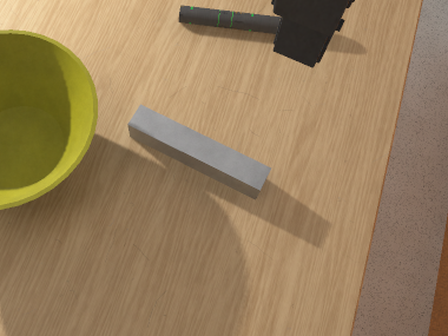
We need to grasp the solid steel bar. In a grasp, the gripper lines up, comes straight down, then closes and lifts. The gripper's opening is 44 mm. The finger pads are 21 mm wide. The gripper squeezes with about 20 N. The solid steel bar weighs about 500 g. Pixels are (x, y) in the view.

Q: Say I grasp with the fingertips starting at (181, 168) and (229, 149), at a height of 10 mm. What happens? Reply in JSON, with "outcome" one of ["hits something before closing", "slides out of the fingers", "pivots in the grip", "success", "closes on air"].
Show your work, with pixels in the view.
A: Way in: a finger hits the solid steel bar at (237, 153).
Answer: {"outcome": "hits something before closing"}
